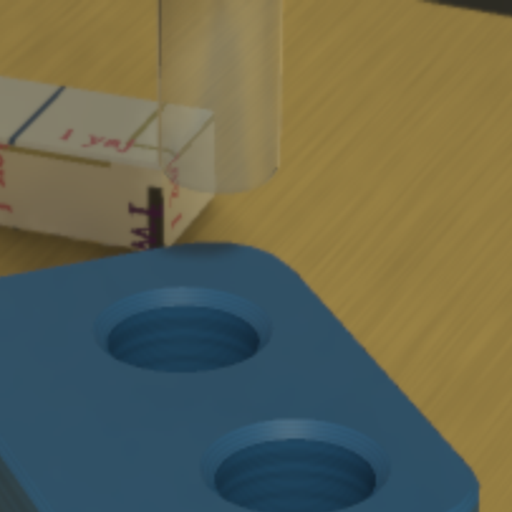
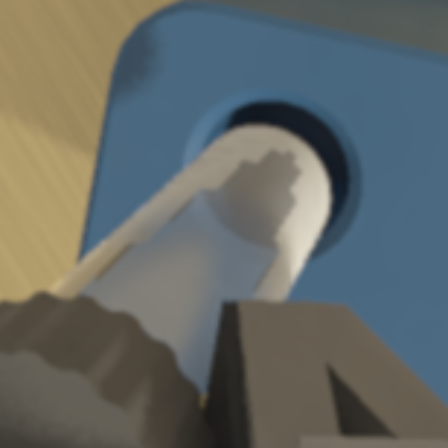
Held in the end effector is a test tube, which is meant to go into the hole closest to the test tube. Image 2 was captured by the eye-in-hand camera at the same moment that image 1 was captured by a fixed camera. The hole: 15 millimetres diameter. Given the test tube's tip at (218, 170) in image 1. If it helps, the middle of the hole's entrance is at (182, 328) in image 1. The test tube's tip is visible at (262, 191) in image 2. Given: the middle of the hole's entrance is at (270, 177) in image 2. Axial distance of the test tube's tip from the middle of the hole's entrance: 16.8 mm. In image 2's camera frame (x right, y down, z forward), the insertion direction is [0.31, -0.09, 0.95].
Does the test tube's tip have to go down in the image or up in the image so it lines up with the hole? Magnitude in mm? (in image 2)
down, 3.2 mm
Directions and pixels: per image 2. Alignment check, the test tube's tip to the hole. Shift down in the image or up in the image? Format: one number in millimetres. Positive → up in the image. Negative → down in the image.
-3.2
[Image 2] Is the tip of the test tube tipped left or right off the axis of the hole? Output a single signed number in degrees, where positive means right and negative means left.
0
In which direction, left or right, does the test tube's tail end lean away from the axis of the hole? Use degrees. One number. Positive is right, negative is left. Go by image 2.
0
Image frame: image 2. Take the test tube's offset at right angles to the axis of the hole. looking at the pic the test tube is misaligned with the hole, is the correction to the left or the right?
to the left
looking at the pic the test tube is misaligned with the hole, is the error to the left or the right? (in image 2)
to the right
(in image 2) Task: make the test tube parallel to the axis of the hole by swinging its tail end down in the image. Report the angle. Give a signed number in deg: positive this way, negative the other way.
2
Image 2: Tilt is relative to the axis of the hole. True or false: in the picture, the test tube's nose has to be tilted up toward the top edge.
True
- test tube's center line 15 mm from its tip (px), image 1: (220, 19)
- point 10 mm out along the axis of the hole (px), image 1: (180, 235)
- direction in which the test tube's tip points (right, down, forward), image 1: [-0.04, 0.80, 0.60]
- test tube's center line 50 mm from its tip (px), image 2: (83, 419)
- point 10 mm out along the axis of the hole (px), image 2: (252, 204)
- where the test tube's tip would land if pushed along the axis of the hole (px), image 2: (292, 147)
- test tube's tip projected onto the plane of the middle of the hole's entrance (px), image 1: (221, 329)
